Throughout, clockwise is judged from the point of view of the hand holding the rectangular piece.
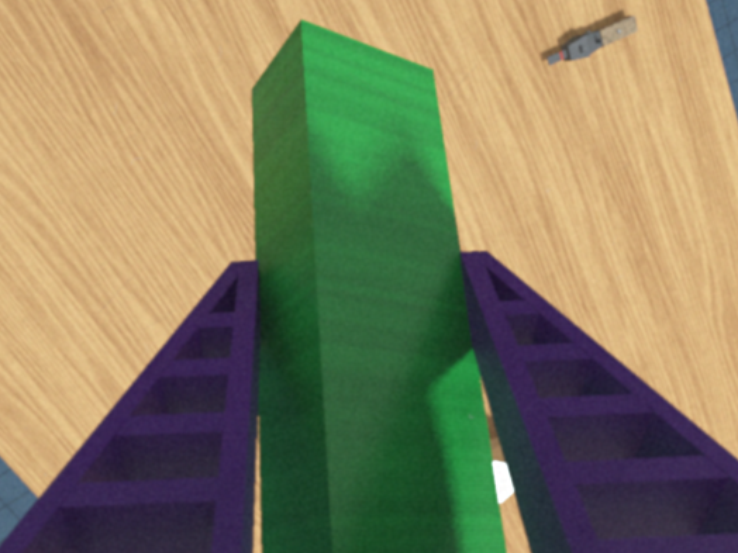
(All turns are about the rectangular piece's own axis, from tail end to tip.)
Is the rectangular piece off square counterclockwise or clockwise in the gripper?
clockwise
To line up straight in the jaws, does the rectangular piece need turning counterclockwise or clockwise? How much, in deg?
counterclockwise, 30°
